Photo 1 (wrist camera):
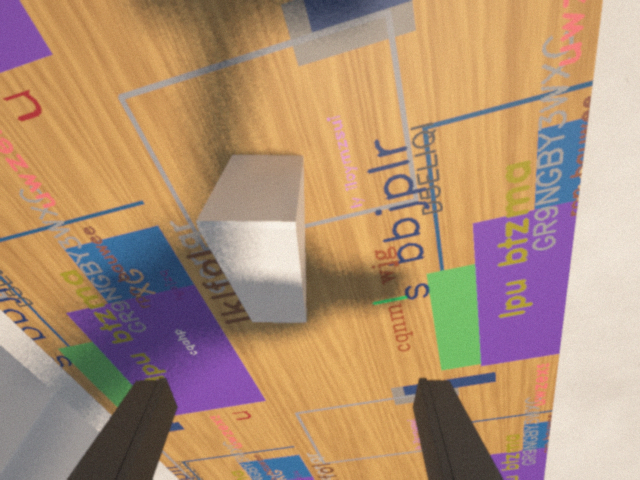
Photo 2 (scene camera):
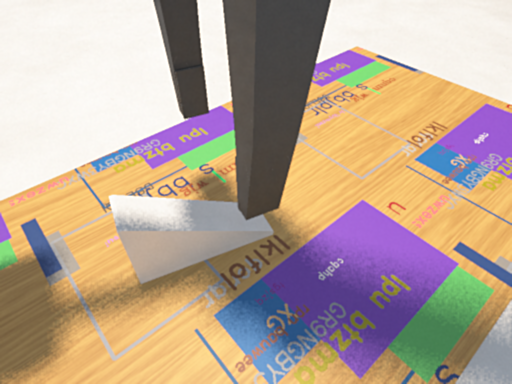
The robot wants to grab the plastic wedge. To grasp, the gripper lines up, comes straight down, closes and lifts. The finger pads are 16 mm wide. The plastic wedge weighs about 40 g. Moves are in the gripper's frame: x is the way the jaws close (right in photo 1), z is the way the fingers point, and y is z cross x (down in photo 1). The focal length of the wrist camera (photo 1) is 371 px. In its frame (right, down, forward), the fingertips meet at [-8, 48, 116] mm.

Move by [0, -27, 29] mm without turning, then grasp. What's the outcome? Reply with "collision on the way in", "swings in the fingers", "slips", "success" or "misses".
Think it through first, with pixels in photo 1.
Open fingertips: [181, 267] and [406, 266]
Their height above the table: 22 mm
Way in: clear.
The fingers overlap it by 10 mm from their tips.
Width at the pads: 24 mm
Once gripped, the pads press on it head-on.
Weight: about 40 g
Center of mass: [268, 246], 3 mm horizontally from the middle of where it's gripped
The pads can hold that.
Answer: success

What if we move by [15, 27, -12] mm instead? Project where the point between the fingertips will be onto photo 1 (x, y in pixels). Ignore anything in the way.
[340, 474]

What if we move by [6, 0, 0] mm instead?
[313, 392]

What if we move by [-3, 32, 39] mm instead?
[296, 356]
